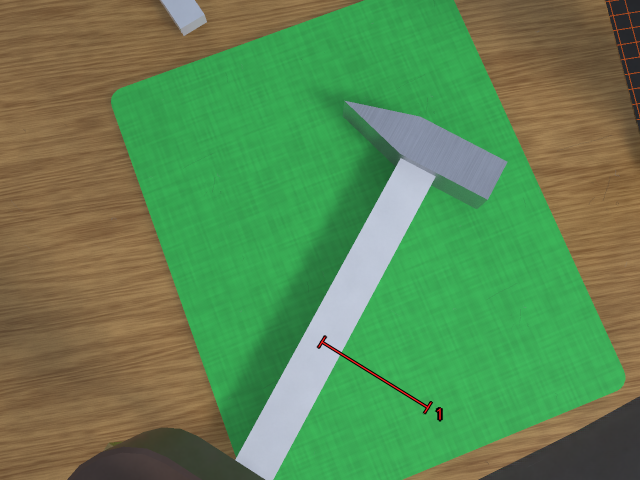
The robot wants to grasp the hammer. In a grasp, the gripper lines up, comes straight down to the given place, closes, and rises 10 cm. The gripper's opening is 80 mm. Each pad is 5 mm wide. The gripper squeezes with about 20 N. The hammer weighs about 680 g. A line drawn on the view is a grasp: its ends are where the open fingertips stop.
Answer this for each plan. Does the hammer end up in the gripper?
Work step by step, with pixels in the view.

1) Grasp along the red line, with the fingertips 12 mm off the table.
Open fingertips: (321, 342) and (427, 407)
Way in: a finger hits the hammer at (320, 344).
Answer: No
